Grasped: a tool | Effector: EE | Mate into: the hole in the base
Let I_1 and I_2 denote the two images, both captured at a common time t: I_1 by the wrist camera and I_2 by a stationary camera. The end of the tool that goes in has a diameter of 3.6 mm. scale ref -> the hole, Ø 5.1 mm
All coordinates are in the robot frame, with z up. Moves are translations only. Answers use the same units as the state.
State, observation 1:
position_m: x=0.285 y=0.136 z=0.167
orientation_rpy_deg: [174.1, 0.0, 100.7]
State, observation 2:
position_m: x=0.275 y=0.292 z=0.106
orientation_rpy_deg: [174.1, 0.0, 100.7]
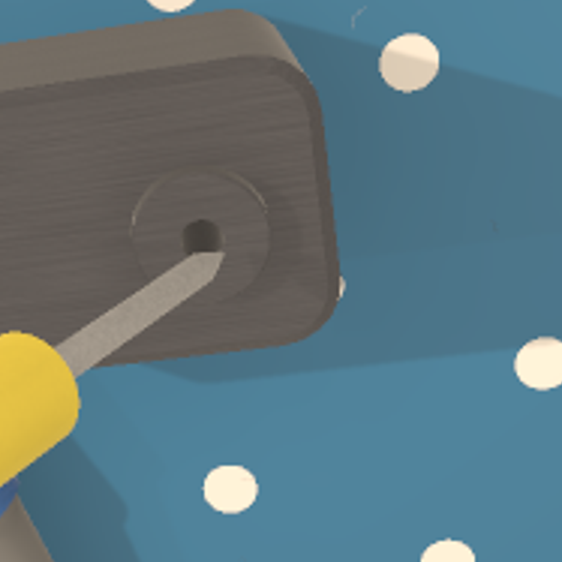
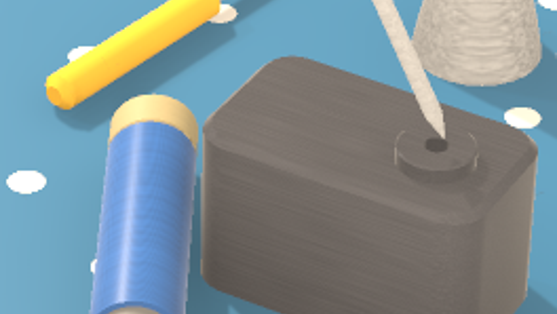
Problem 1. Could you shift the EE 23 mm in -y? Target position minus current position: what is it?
x=0.000 y=-0.023 z=0.000
